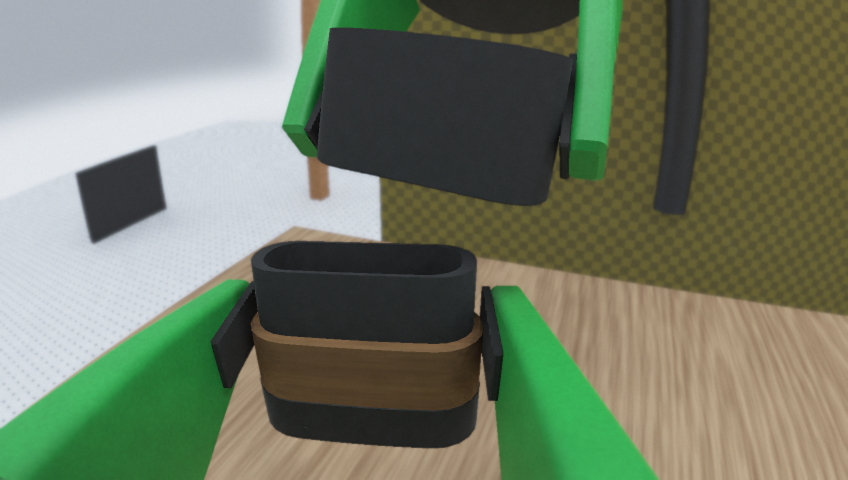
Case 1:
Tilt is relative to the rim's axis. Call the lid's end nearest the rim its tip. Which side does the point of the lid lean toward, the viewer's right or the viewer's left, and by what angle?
The viewer's left, 7°
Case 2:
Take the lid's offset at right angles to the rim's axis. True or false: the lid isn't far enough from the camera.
False
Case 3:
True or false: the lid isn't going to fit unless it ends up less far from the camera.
True
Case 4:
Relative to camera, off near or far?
Far
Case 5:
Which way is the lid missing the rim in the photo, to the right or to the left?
It's missing it to the right.
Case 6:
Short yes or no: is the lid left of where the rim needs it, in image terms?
No
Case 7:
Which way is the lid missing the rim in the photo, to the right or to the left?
It's missing it to the right.
